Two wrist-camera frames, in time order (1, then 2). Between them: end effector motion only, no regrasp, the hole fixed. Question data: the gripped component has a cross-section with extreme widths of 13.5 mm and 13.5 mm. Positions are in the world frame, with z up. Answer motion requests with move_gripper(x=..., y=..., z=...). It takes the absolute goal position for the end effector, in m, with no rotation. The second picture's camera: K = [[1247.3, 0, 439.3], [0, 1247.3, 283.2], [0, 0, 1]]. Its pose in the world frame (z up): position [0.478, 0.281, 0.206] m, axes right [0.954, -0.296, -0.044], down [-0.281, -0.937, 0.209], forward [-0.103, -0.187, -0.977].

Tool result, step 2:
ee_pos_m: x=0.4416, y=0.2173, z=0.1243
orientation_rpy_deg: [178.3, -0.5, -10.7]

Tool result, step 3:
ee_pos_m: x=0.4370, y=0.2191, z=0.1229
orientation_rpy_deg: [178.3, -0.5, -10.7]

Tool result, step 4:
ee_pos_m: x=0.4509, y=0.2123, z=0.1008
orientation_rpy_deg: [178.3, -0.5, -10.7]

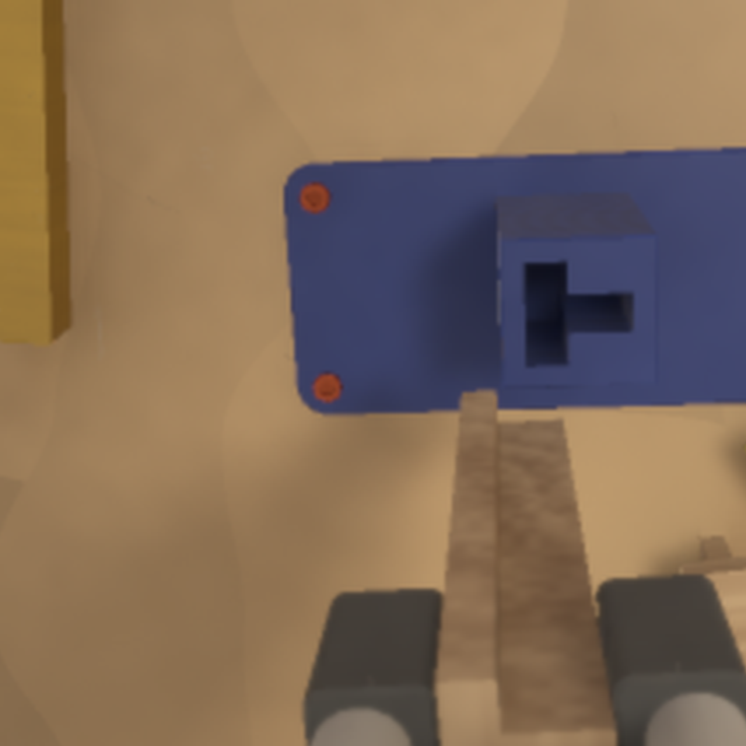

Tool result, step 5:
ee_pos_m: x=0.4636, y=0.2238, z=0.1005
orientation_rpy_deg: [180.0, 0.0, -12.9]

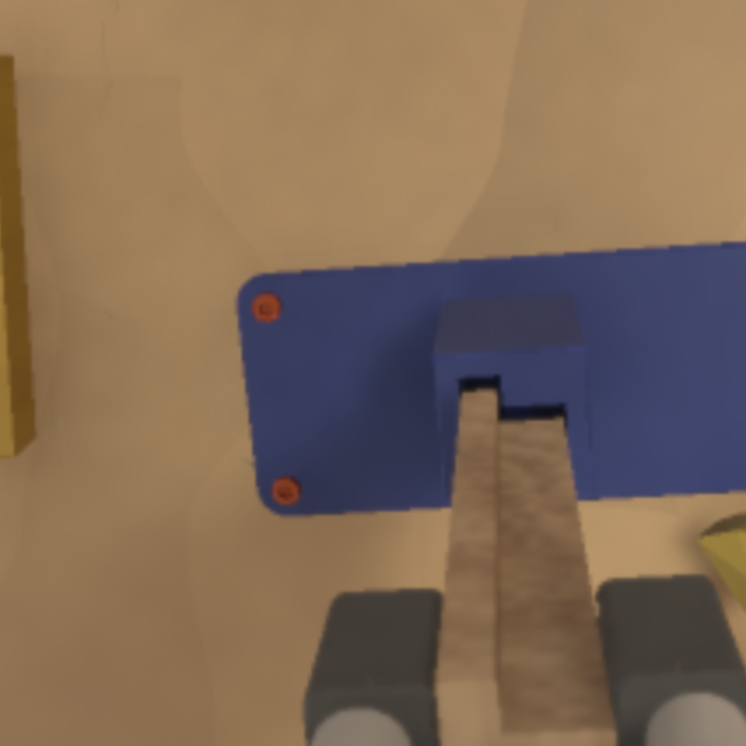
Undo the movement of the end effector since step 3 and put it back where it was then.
move_gripper(x=0.4370, y=0.2191, z=0.1229)
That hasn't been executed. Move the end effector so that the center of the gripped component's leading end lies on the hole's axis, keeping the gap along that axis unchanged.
move_gripper(x=0.4636, y=0.2238, z=0.1005)
